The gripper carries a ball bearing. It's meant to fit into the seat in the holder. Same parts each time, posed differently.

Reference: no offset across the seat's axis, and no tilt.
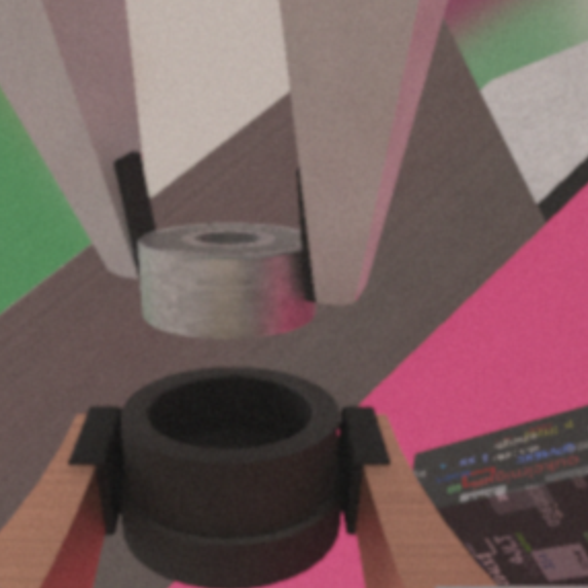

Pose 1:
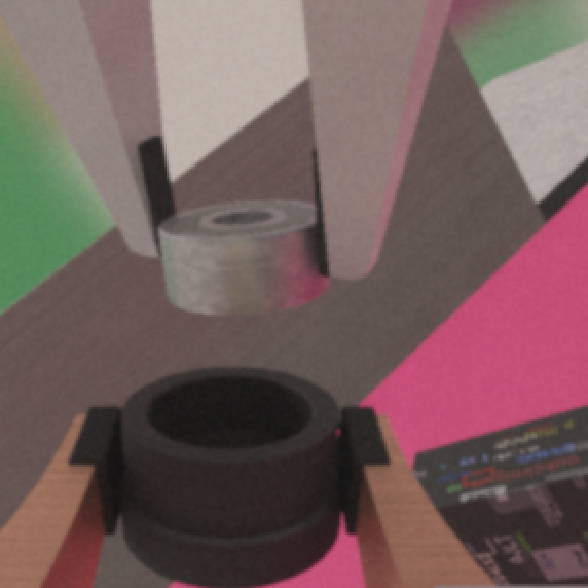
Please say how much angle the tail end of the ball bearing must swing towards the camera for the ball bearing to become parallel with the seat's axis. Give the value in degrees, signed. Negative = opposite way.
-3
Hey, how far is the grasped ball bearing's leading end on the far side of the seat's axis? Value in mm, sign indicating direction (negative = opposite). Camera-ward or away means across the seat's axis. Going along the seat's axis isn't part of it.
7.8
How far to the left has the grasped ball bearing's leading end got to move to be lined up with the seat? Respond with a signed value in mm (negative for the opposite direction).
3.4
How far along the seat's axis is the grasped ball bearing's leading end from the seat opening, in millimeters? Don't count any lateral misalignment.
20.6 mm

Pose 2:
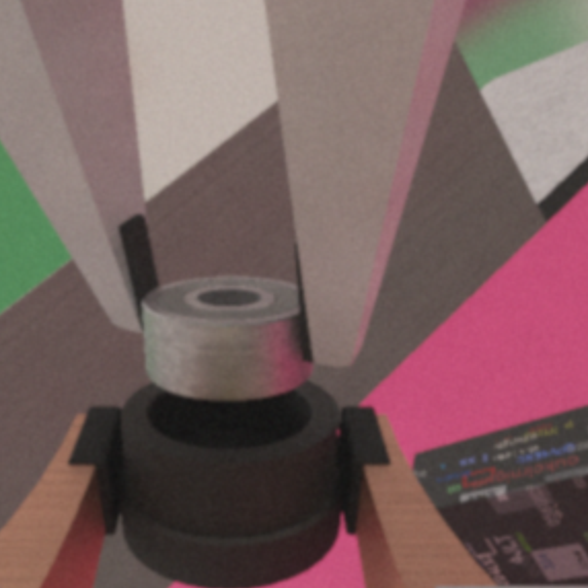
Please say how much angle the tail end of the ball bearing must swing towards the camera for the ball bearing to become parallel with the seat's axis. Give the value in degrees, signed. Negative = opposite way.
0
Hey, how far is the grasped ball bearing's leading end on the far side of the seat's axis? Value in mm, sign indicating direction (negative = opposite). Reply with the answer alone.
0.0
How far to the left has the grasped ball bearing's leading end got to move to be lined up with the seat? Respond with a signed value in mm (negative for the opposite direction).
0.0
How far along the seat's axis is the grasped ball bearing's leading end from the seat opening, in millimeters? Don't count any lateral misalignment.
8.3 mm

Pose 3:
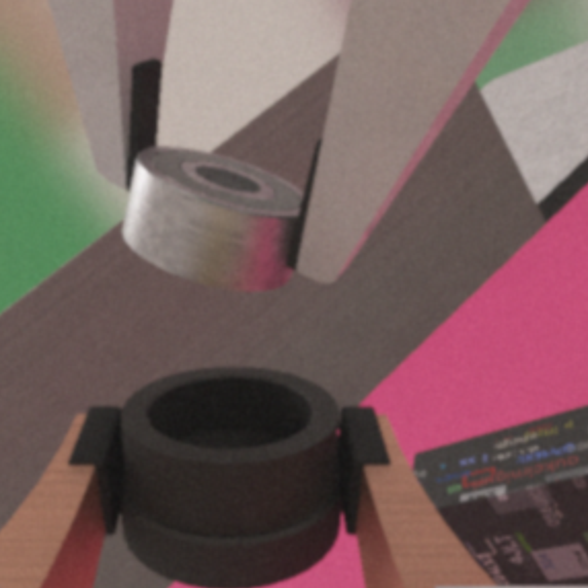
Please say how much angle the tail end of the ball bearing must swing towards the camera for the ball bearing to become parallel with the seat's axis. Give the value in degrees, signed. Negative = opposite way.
-10
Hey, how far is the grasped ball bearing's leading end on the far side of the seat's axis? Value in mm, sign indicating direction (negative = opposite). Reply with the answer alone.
3.3
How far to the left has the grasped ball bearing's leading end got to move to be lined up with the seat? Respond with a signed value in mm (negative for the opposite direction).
-3.4
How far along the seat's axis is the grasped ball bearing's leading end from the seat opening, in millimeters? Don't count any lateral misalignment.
28.3 mm

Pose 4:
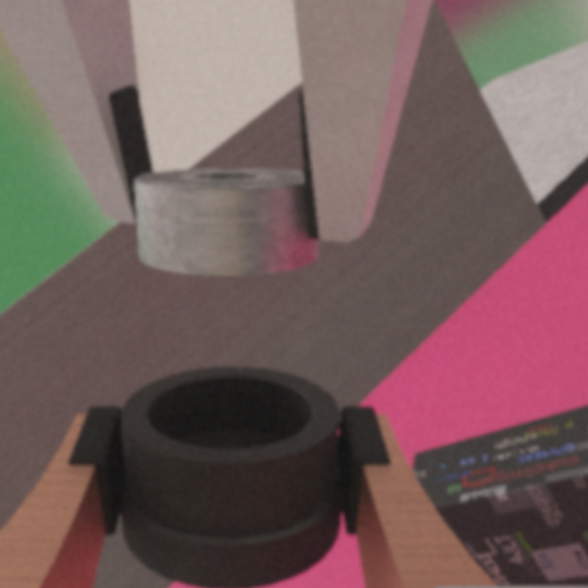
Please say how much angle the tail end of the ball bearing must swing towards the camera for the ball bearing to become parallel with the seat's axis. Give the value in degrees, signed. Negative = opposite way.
0
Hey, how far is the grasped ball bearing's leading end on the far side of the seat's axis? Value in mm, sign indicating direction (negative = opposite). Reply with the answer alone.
-0.1
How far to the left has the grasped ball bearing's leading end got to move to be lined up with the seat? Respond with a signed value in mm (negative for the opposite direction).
0.1
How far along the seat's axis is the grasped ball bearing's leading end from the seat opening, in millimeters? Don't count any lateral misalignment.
28.3 mm

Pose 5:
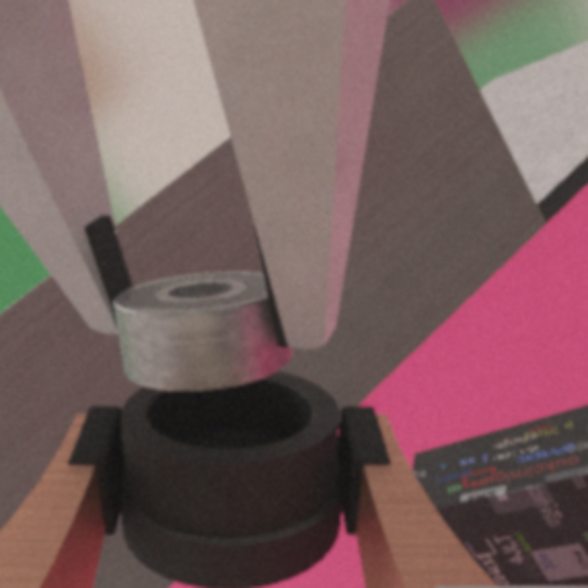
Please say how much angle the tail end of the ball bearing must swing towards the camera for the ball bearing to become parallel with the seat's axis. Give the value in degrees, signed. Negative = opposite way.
2
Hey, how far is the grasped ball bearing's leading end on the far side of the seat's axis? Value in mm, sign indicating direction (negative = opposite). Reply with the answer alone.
-0.4
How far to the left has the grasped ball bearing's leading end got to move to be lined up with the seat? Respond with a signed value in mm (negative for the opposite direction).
-3.8
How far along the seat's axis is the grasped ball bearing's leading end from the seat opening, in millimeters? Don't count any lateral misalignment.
9.8 mm

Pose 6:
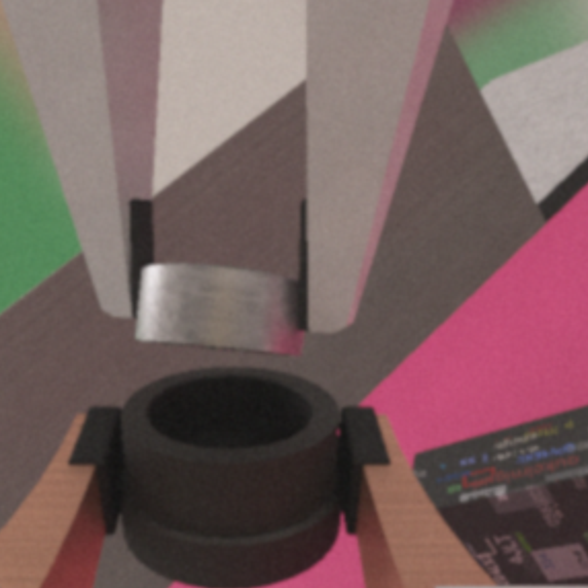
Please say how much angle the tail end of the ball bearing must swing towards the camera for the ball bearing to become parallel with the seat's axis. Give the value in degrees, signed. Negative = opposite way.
22
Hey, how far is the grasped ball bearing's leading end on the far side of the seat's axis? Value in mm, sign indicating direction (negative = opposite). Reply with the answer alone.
1.0
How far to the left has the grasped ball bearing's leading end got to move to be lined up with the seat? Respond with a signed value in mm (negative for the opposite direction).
-1.9
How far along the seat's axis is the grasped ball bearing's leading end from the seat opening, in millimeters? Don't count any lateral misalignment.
11.1 mm

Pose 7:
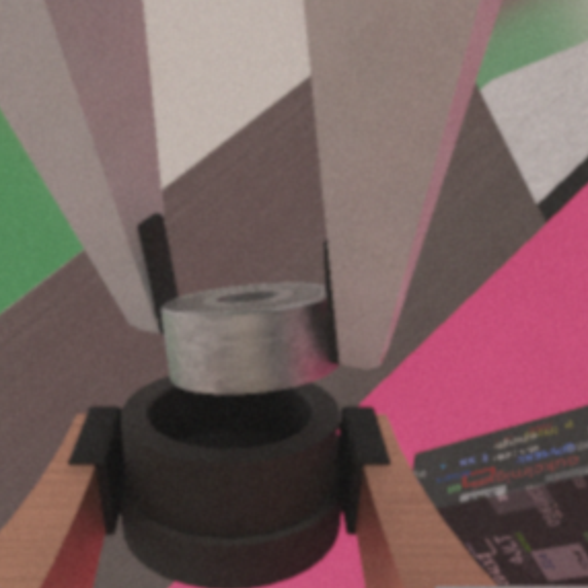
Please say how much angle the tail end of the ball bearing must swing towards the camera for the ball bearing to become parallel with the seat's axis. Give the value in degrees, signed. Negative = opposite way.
7
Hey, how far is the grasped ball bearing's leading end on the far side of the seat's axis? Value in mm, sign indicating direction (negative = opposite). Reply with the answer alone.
-2.2
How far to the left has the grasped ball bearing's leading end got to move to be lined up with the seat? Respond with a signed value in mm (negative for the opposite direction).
4.3
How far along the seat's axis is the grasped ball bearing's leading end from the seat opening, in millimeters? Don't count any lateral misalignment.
8.8 mm
